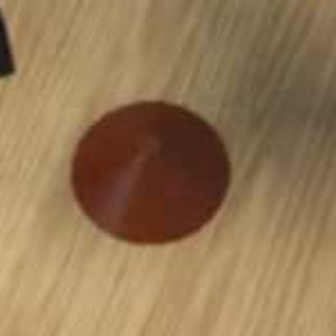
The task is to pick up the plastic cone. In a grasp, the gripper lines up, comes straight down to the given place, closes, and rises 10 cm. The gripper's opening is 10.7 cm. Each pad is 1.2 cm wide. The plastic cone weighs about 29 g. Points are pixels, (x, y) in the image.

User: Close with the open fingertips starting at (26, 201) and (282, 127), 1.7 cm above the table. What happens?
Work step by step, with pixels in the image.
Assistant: Way in: clear.
The fingers overlap it by 0.8 cm from their tips.
They meet a corner or a slope.
That's too steep for friction to hold.
Answer: It slips out of the fingers as they lift.
